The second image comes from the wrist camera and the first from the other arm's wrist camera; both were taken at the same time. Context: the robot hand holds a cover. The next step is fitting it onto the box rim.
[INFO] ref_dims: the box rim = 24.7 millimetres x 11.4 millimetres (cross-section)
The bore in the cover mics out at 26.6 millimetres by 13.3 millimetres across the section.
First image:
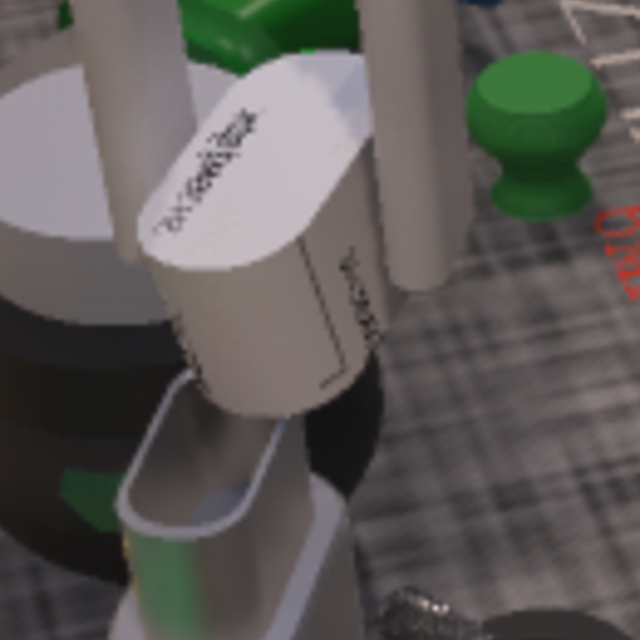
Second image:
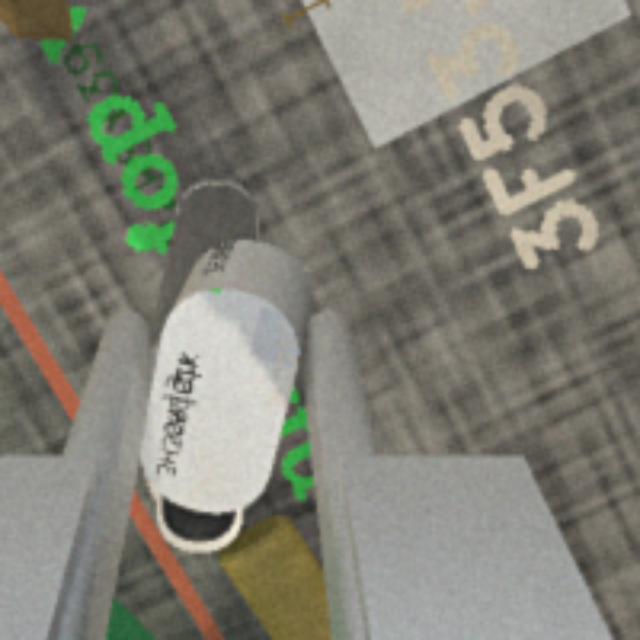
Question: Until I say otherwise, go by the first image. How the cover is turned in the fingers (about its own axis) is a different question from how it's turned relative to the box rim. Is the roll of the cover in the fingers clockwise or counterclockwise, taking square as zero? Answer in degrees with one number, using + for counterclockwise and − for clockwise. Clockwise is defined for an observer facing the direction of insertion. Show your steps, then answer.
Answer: Across its leading end, its midline runs from (243, 296) to (398, 318)
Square in the fingers, that would run from (236, 308) to (404, 305)
So it's rolled about 12° clockwise
Answer: -12
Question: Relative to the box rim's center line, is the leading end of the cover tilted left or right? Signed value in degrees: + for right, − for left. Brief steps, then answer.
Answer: Leading end at (319, 307)
10 mm back along its center line: (288, 218)
If it were straight, that would be at (307, 211)
The difference has a component of 19.3 px left
At about 11.71 px/mm, that's 19.3 / 11.71 = 1.6 mm
Its back end leans asin(1.6 / 10) = 9° that way, so its leading end points right
Answer: +9
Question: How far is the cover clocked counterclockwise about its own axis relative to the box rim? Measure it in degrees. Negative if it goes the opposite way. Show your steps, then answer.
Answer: Across its leading end, its midline runs from (243, 296) to (398, 318)
Matched to the box rim, that would run from (236, 309) to (404, 305)
So it's rolled about 12° clockwise
Answer: -12
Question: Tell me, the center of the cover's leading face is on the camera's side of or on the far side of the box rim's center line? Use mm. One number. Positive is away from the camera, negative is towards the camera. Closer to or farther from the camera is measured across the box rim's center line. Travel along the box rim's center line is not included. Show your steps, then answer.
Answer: The first image: leading end at (319, 307), box rim at (208, 445)
The second image: leading end at (238, 347), box rim at (198, 468)
Let g be the gap along the axis, d the offset away from the first image's camera, and s the offset to the right in the first image
s ≈ 11.3 mm
In the first image it looks 10.5 mm out along the axis: 0.79 g + 0.61 d - 0.02 s = 10.5
In the second image it looks -15.6 mm out along the axis: 0.4 g - 0.82 d - 0.41 s = -15.6
Solving: g = 2.4 mm, d = 14.5 mm
Answer: +14.5
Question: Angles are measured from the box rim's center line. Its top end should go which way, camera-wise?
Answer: Away from the camera.
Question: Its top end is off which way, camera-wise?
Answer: Toward the camera.
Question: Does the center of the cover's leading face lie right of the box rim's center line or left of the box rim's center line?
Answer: right
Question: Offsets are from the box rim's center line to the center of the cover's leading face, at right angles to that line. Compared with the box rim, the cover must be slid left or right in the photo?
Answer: Left
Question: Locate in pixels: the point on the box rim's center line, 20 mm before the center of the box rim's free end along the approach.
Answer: (174, 249)
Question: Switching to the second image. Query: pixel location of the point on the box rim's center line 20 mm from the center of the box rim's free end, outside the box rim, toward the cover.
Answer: (192, 535)
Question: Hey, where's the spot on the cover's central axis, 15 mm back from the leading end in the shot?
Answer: (219, 399)
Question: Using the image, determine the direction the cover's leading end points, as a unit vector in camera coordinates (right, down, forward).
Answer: [0.16, -0.43, 0.89]
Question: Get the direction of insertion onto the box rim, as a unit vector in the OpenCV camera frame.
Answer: [0.02, -0.34, 0.94]
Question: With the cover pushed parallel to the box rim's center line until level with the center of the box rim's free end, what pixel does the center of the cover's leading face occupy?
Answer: (238, 341)
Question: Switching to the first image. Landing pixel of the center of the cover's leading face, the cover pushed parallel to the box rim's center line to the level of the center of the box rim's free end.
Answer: (322, 328)
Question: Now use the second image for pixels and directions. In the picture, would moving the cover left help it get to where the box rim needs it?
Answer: Yes
